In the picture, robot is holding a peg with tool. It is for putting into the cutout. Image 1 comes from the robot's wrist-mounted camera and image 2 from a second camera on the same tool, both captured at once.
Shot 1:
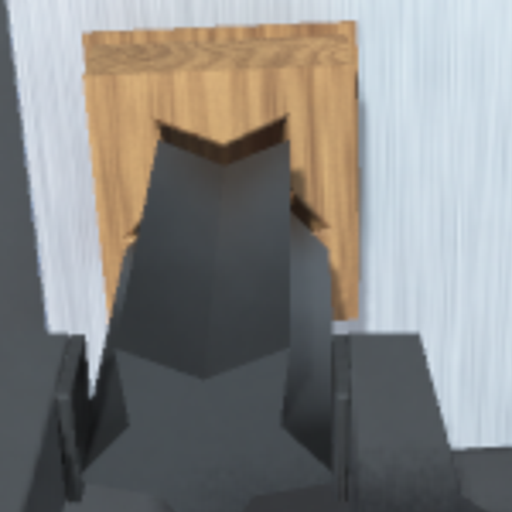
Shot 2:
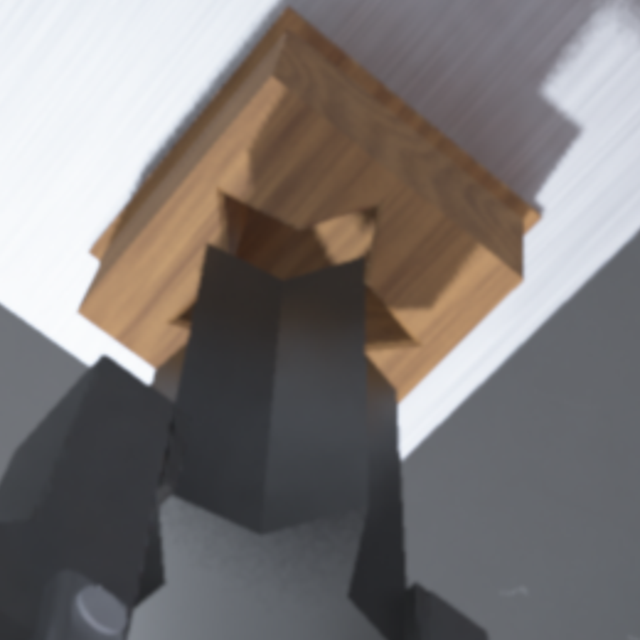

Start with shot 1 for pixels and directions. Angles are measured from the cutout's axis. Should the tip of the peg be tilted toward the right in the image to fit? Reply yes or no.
no

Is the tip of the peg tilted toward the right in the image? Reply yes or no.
yes

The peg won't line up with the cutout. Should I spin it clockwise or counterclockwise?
Spin it 2° counterclockwise.

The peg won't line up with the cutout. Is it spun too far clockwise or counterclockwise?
It's spun 2° too far clockwise.

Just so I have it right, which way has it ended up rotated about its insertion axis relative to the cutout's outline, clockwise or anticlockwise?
Clockwise

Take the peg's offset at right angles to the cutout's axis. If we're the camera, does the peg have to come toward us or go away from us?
away from us

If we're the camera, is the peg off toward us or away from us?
toward us

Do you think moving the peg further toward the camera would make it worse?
Yes

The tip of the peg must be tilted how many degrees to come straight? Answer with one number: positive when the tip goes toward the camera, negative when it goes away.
-5°

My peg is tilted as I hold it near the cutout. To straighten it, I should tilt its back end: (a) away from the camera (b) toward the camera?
b

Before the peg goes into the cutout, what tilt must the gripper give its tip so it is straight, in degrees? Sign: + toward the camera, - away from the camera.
-5°
